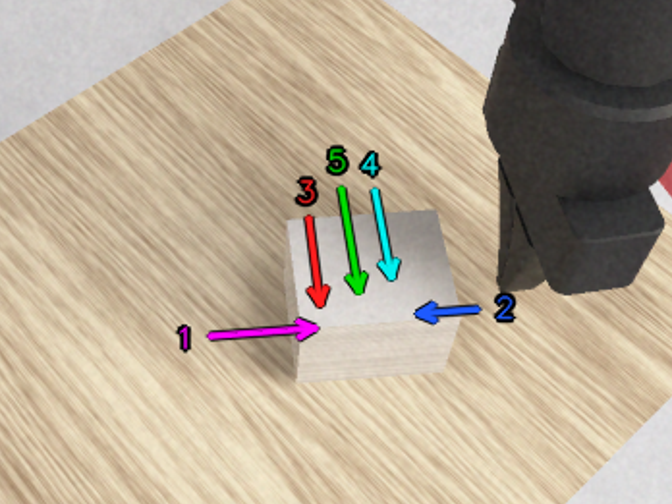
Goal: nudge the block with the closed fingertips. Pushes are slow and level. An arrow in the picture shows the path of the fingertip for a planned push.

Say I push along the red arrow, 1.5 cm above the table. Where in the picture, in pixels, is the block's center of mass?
(365, 297)

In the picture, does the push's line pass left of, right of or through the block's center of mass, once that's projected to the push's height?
Left of it

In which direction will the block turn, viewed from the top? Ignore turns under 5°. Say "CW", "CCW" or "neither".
CCW
